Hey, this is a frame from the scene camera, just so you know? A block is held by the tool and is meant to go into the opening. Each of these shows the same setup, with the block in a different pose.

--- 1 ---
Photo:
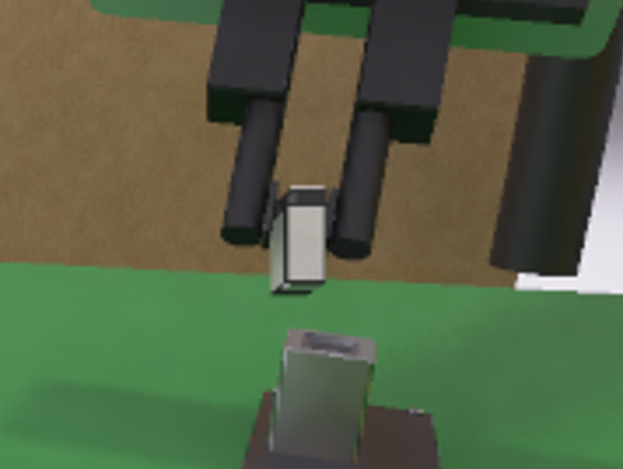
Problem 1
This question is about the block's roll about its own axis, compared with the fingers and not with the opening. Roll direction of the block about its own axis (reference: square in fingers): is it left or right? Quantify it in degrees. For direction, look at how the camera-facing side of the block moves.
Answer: right, 13 deg

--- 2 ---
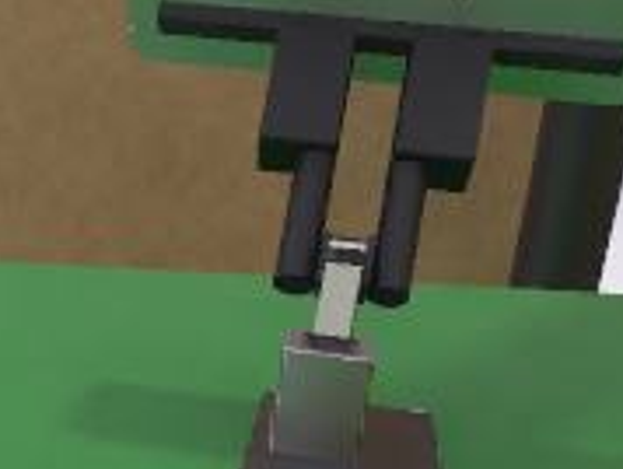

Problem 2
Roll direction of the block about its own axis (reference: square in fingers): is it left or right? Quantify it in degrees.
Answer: 0 deg

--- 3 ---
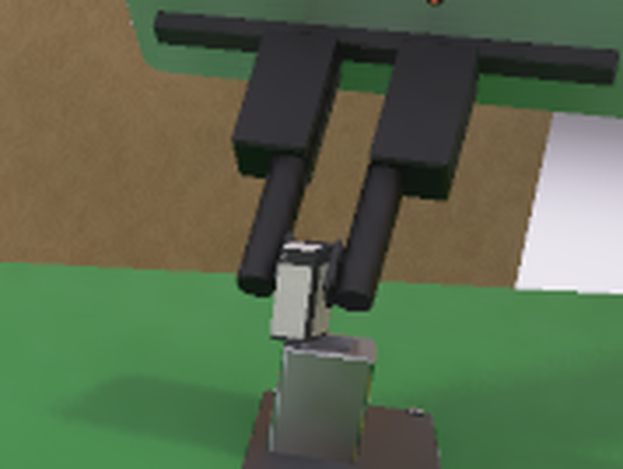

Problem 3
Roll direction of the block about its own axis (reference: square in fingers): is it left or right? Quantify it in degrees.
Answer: left, 7 deg

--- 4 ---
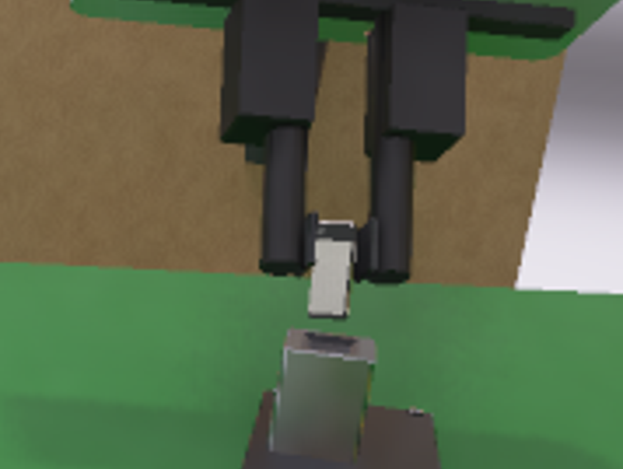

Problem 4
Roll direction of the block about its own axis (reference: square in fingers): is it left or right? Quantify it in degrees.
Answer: left, 21 deg

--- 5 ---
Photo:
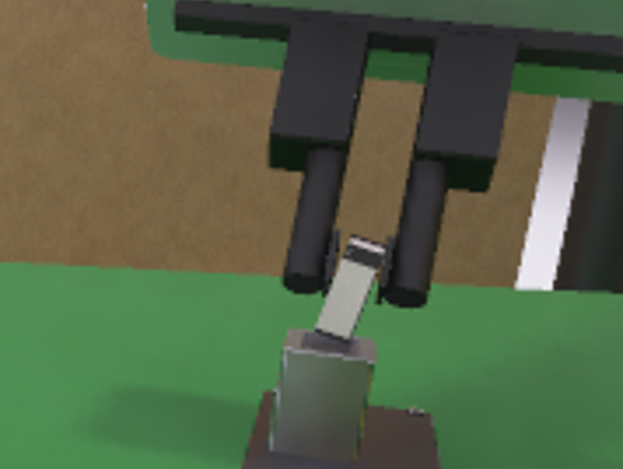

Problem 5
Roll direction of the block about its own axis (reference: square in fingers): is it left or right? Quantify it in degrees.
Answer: 0 deg

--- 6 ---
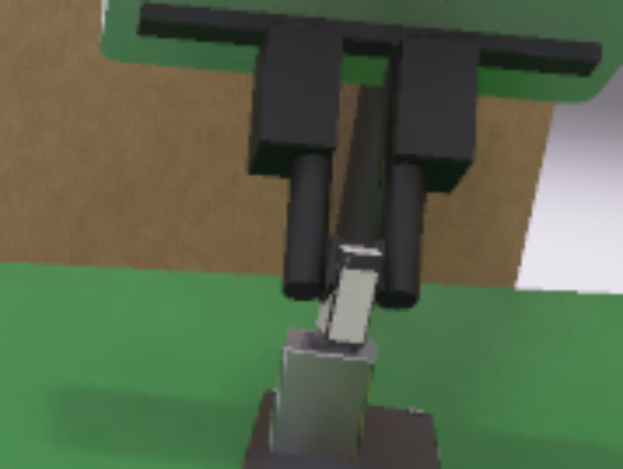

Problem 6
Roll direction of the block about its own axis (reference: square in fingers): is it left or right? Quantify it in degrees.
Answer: 0 deg

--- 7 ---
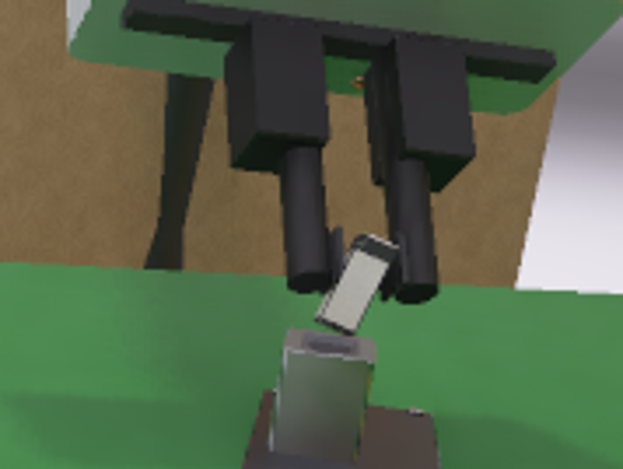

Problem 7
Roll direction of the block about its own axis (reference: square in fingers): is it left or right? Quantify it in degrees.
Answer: left, 20 deg
